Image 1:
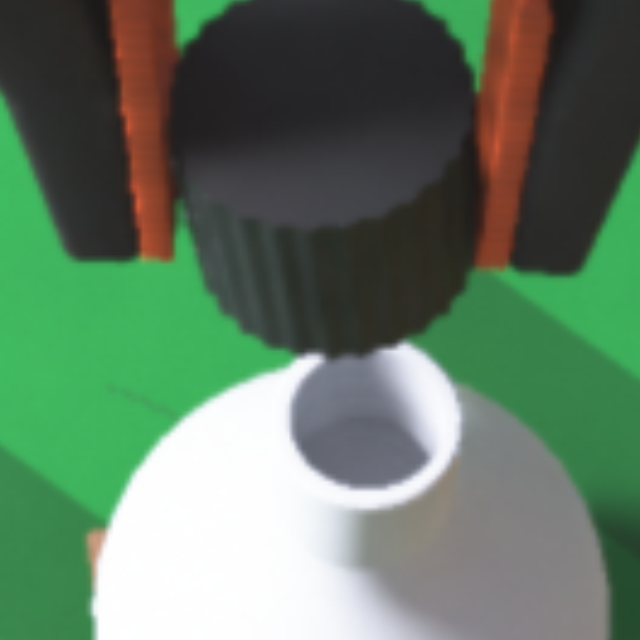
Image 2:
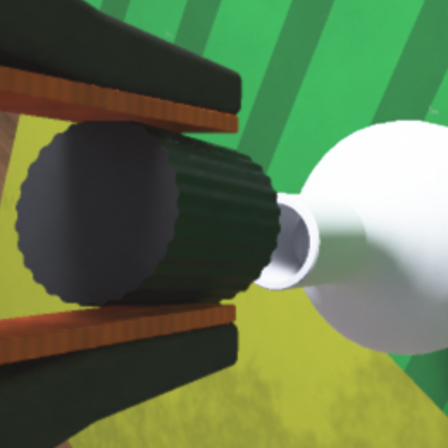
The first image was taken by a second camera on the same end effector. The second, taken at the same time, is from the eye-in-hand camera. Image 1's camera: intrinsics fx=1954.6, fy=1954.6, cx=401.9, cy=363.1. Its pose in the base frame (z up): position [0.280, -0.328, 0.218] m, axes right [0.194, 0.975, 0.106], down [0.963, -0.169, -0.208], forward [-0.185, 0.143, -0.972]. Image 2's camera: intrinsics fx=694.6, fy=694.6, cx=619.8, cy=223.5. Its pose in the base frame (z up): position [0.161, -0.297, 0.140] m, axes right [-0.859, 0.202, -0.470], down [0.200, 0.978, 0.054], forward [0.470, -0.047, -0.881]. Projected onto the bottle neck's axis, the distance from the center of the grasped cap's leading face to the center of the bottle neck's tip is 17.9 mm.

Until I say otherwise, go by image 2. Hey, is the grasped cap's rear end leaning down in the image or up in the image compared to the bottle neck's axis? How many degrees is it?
6° up

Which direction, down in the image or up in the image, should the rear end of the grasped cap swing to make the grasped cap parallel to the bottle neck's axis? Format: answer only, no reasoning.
down

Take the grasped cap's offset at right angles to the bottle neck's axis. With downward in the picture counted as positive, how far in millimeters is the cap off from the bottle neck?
-2.5 mm

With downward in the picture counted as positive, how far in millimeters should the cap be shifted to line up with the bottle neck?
+2.5 mm

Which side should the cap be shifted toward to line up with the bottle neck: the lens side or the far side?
the far side

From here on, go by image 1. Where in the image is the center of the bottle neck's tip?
[367, 418]

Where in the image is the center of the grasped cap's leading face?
[338, 237]

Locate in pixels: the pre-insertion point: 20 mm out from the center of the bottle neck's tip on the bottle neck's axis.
[376, 286]

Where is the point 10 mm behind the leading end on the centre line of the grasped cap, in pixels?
[326, 151]

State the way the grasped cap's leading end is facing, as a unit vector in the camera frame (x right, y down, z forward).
[0.05, 0.50, 0.87]

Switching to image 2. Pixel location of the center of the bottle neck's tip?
[275, 242]

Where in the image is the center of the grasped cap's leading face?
[210, 225]

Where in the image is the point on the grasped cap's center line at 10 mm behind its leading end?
[141, 215]

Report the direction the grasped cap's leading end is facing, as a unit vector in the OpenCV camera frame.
[0.18, 0.10, 0.98]

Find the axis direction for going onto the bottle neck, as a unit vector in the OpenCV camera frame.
[0.21, 0.00, 0.98]

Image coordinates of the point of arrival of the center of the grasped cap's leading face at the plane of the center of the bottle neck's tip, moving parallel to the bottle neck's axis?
[304, 225]

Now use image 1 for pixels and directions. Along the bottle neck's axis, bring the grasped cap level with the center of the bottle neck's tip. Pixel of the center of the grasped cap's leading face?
[334, 358]
